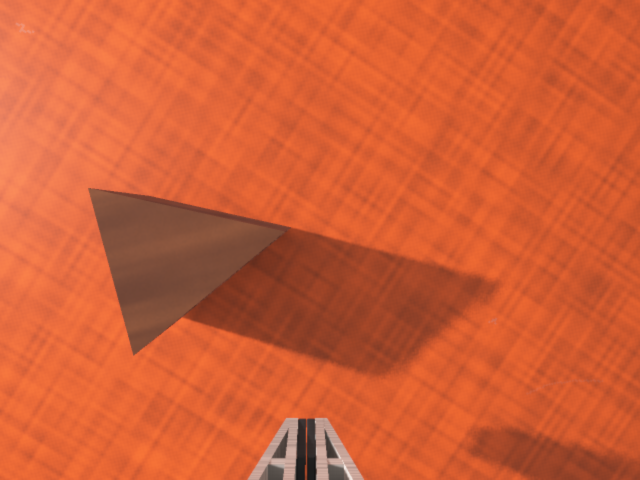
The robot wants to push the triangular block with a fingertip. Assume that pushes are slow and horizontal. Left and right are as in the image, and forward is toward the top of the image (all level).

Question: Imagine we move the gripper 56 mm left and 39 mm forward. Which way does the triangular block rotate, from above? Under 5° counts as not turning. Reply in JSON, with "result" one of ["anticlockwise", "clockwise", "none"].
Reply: {"result": "clockwise"}
